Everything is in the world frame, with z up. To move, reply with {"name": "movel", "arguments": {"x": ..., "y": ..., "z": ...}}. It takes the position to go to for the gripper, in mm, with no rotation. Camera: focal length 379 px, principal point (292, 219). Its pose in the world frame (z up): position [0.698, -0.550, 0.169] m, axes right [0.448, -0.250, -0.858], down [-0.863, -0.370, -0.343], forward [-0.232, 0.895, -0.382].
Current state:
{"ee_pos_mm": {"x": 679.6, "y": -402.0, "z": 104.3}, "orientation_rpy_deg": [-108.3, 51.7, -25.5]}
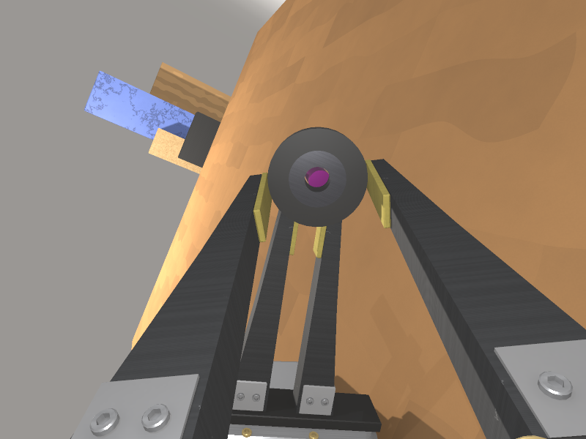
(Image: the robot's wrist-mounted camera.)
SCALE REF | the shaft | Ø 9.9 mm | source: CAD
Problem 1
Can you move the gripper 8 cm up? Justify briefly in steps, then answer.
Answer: Now at {"x": 679.6, "y": -402.0, "z": 104.3}
Move by {"x": 0.0, "y": 0.0, "z": 80.0}
x: 679.6 + 0.0 = 679.6
y: -402.0 + 0.0 = -402.0
z: 104.3 + 80.0 = 184.3
Answer: {"name": "movel", "arguments": {"x": 679.6, "y": -402.0, "z": 184.3}}
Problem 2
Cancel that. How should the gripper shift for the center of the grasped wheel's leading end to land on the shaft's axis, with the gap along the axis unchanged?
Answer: {"name": "movel", "arguments": {"x": 677.6, "y": -402.6, "z": 101.3}}
